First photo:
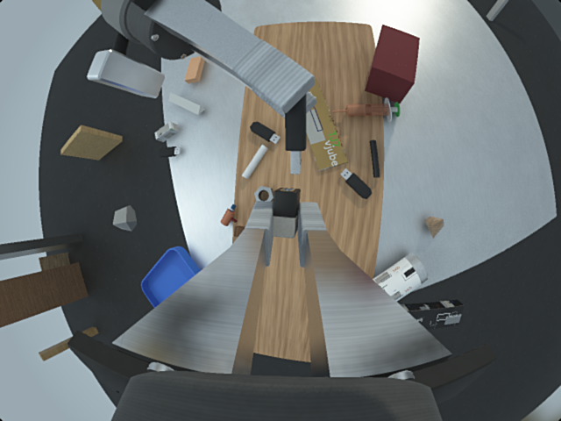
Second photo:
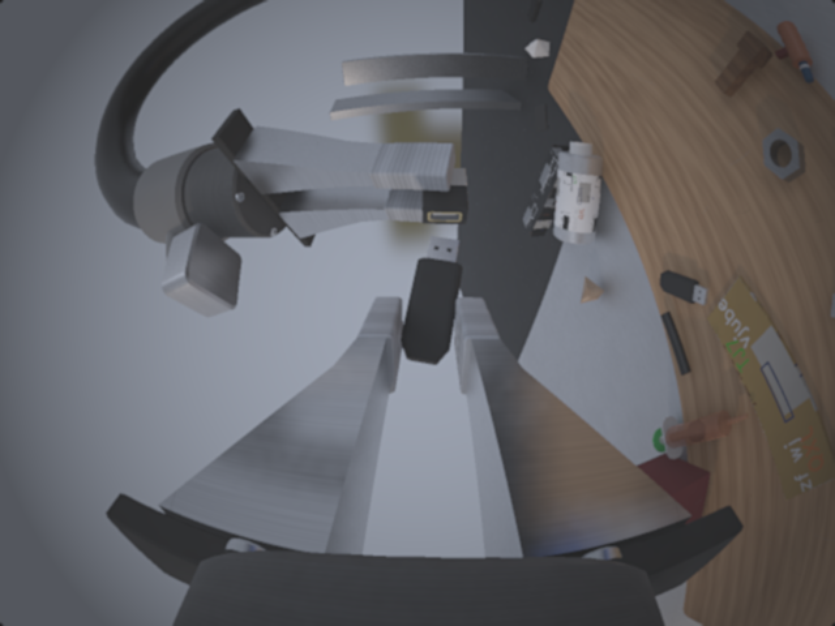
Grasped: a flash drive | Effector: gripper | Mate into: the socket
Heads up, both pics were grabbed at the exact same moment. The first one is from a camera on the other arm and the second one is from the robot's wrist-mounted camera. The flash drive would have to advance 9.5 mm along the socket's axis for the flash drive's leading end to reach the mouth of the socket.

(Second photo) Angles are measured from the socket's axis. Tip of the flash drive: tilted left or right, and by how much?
Right by 9°

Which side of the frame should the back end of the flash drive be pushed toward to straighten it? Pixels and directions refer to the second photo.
Right

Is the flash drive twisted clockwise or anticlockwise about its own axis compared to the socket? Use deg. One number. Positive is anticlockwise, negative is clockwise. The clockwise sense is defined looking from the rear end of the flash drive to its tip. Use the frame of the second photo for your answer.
0

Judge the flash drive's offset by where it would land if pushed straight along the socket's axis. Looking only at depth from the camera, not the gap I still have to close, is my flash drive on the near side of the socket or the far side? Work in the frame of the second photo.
It's on the far side.

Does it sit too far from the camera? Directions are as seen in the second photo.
Yes.

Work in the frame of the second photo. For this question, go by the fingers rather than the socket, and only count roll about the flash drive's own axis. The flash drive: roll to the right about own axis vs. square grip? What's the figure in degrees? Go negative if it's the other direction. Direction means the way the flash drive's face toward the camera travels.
0

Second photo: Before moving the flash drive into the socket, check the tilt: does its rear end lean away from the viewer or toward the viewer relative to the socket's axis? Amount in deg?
2° toward

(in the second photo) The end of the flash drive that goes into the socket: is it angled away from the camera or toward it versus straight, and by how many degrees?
Away from the camera, 2°
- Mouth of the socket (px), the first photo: (288, 189)
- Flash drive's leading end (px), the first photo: (296, 172)
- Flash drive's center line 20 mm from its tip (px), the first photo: (296, 134)
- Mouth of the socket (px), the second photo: (444, 216)
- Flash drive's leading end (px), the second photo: (444, 240)
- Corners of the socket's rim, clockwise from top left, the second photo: (430, 213), (459, 213), (458, 220), (430, 219)
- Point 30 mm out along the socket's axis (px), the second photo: (445, 281)
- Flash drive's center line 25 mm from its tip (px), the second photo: (434, 294)
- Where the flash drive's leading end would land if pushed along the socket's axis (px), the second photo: (444, 222)
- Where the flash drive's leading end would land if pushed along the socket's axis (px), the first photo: (295, 190)
